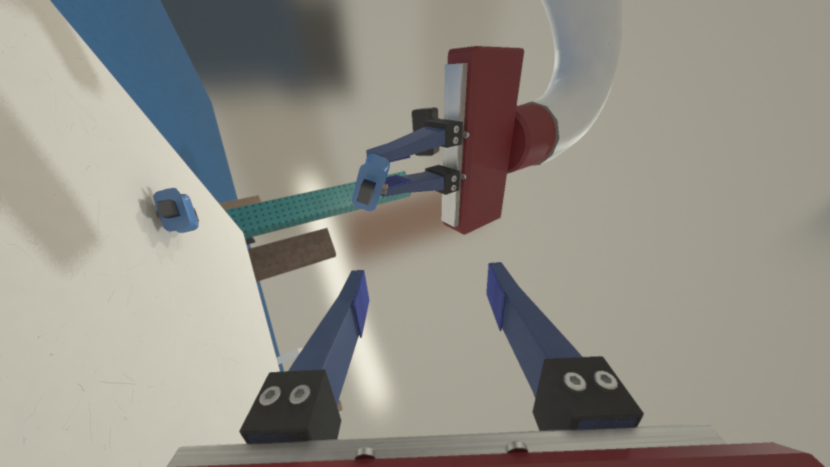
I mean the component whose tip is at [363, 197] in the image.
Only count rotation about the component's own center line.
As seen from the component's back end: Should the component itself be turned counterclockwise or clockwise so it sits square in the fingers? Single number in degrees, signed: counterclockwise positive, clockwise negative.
-21.2
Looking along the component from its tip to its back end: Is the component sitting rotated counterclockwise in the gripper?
no
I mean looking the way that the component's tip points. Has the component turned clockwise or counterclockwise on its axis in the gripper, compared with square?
counterclockwise
